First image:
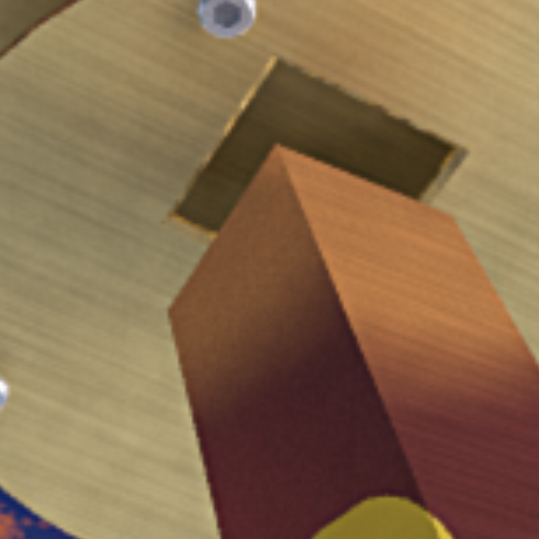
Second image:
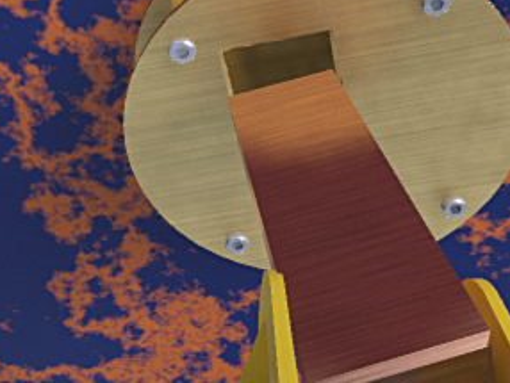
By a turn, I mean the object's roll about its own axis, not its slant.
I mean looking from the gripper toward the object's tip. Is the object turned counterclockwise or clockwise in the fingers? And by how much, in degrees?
17° counterclockwise
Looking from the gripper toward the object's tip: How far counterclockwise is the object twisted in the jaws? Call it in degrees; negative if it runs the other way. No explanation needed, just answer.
17
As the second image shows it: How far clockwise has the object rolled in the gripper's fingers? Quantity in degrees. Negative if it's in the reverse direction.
-17
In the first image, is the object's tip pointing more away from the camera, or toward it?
Away
